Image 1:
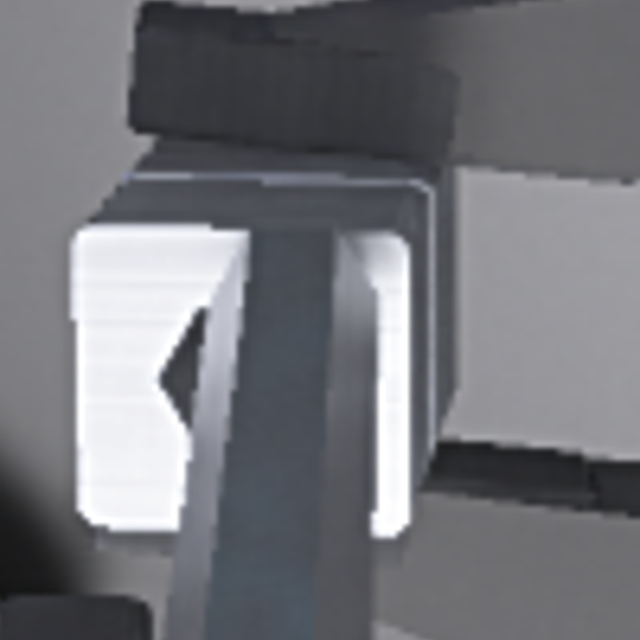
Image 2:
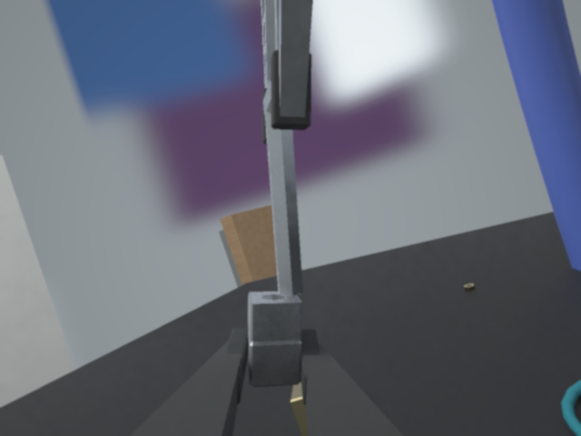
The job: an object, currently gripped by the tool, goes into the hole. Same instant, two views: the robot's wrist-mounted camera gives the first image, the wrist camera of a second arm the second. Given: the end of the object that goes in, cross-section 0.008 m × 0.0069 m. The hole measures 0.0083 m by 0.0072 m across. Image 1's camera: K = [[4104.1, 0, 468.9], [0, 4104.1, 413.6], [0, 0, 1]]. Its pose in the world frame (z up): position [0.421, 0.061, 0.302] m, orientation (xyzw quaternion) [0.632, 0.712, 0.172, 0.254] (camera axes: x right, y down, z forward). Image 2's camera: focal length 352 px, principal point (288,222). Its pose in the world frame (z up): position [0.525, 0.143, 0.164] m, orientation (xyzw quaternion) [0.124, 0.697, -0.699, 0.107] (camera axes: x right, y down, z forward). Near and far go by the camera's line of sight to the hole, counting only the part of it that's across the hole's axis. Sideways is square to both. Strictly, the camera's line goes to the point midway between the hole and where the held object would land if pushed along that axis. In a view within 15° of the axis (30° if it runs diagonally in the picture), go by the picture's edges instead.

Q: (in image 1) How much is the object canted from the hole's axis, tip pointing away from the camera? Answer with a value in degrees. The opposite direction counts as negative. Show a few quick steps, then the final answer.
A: Tip at (295,294)
30 mm back along its center line: (275,543)
If it were straight, that would be at (193,476)
The difference has a component of 20.4 px away from the camera
At about 23.65 px/mm, that's 20.4 / 23.65 = 0.9 mm
Its back end leans asin(0.9 / 30) = 2° that way, so its tip points toward the camera
Final answer: -2
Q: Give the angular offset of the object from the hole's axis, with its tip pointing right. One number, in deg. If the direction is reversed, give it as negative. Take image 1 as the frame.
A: -8
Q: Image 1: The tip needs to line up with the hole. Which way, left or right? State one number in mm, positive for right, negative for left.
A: -0.2
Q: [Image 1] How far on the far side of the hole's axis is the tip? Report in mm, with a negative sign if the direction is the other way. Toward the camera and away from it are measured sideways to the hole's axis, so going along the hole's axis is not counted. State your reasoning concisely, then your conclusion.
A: Image 1: tip at (295,294), hole at (242,381)
Image 2: tip at (290,292), hole at (273,296)
Let g be the gap along the axis, d the offset away from image 1's camera, and s the offset to the right in image 1
s ≈ 0.2 mm
In image 1 it looks -4.8 mm out along the axis: 0.3 g + 0.95 d = -4.8
In image 2 it looks 1.2 mm out along the axis: 0.98 g + 0.09 d - 0.2 s = 1.2
Solving: g = 1.8 mm, d = -5.6 mm
Final answer: -5.6
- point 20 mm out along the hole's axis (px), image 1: (172,503)
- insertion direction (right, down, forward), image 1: [0.10, -0.27, 0.96]
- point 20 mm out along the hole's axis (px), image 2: (274,231)
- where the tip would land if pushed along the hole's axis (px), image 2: (290,298)
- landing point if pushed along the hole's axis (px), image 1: (300,285)
